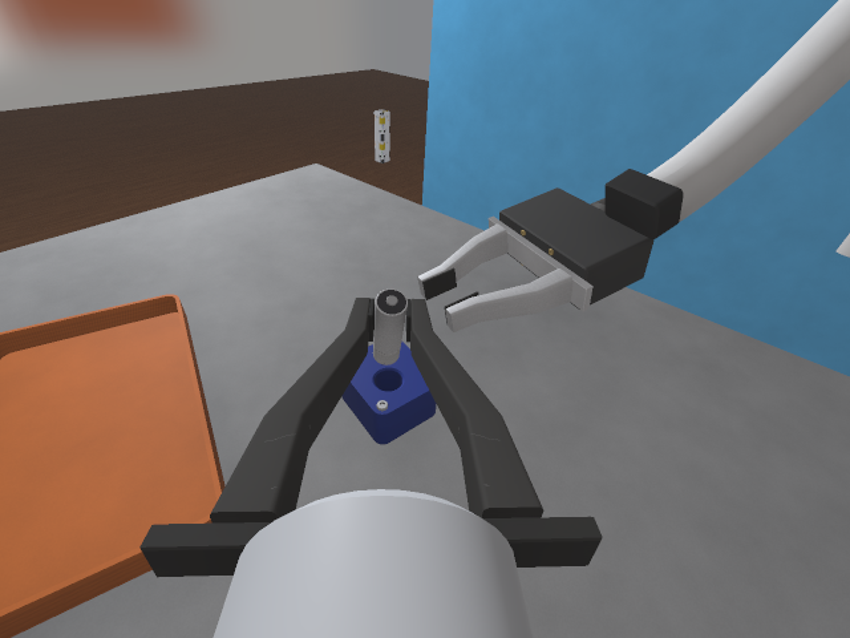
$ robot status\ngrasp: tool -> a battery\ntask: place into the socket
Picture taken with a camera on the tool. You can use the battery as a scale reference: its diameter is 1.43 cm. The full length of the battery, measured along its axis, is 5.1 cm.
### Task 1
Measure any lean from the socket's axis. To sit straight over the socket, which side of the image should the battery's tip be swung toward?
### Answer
Right
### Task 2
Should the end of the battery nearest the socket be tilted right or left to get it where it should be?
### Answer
right
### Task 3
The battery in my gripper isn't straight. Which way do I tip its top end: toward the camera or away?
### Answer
Away from the camera.
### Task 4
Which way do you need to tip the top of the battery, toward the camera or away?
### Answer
away
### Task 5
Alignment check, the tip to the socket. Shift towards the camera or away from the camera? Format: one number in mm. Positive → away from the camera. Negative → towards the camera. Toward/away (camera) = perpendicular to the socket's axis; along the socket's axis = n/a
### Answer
0.3
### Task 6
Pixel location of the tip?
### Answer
(386, 353)
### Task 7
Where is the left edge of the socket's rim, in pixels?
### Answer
(374, 379)
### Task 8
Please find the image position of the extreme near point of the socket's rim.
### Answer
(388, 390)
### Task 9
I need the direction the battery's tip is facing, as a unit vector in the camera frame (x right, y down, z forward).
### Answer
[-0.13, 0.52, 0.84]
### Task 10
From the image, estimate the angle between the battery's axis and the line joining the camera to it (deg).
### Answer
27°
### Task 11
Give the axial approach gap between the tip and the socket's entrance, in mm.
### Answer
21.0 mm
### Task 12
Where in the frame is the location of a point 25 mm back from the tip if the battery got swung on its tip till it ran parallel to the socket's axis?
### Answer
(386, 317)
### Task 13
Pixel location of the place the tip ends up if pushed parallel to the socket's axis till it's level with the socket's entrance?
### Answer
(386, 379)
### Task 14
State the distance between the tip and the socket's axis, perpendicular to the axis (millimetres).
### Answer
1.4 mm
